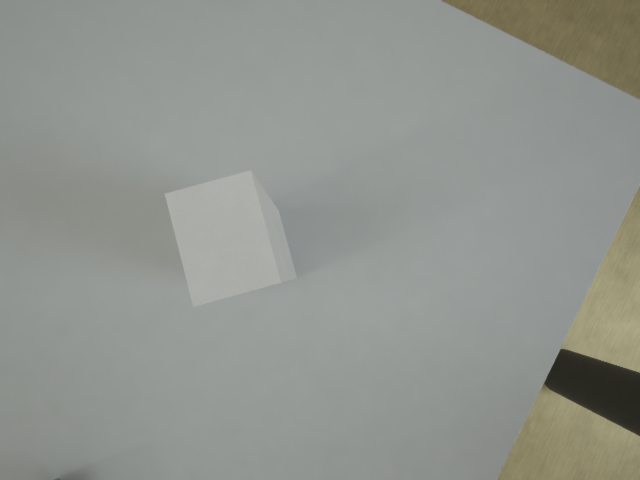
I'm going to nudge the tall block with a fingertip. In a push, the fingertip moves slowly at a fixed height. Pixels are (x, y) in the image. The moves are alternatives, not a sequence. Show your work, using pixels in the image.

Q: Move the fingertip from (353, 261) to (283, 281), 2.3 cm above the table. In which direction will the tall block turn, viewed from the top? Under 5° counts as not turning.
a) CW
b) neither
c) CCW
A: Center of mass: (246, 246)
Looking along the push, its line passes 2.1 cm left of the center of mass.
Pushing on the left turns it clockwise.
Answer: a

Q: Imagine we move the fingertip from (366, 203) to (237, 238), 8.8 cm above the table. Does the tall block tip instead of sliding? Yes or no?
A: Center of mass: (246, 246)
The push is 8.8 cm up, and the edge of the base is 1.7 cm past the center of mass.
Tipping takes table friction over about 0.2, and most tables have more.
Answer: Yes

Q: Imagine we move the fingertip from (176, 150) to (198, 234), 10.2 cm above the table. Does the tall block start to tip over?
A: Center of mass: (246, 246)
The push is 10.2 cm up, and the edge of the base is 2.3 cm past the center of mass.
Tipping takes table friction over about 0.2, and most tables have more.
Answer: Yes

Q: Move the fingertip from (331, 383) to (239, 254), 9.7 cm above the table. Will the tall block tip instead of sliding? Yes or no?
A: Center of mass: (246, 246)
The push is 9.7 cm up, and the edge of the base is 2.4 cm past the center of mass.
Tipping takes table friction over about 0.2, and most tables have more.
Answer: Yes
